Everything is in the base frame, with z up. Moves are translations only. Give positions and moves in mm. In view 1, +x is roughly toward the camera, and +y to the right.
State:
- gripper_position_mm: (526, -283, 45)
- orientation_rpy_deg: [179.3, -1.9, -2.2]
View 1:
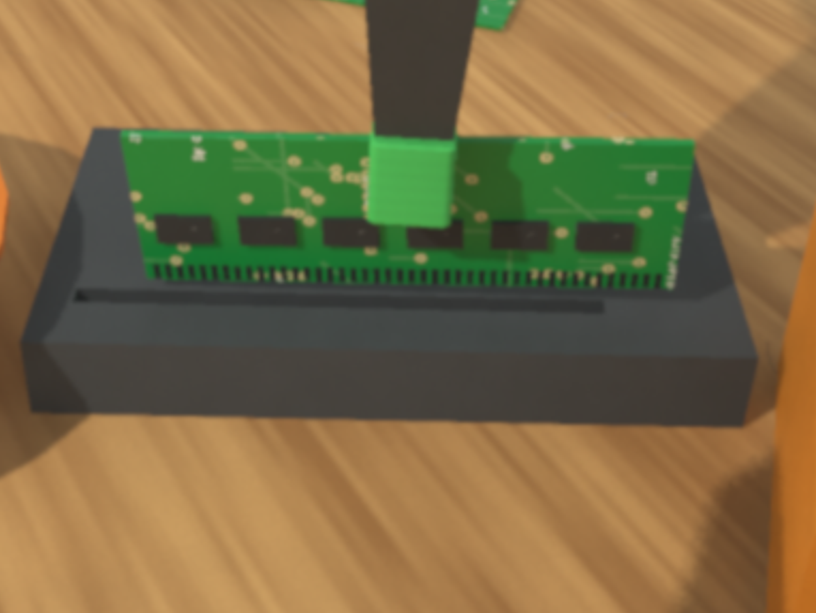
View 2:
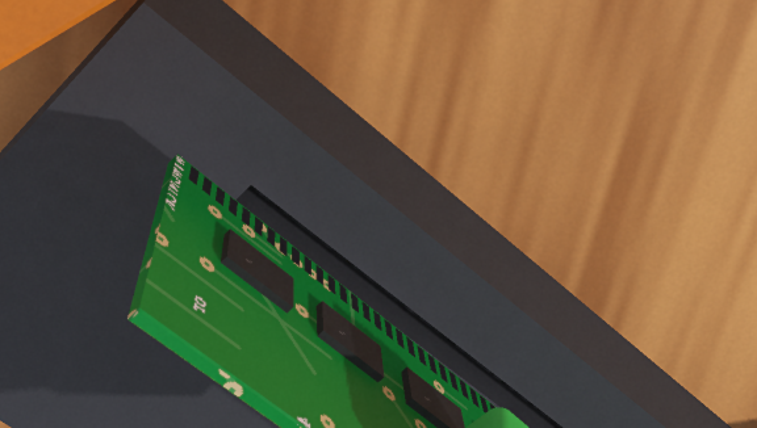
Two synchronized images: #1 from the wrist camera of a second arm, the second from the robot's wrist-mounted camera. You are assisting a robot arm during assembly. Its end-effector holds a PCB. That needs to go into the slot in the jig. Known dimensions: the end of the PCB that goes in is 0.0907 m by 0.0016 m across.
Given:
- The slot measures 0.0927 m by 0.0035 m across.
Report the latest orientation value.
[179.3, -1.9, -2.2]
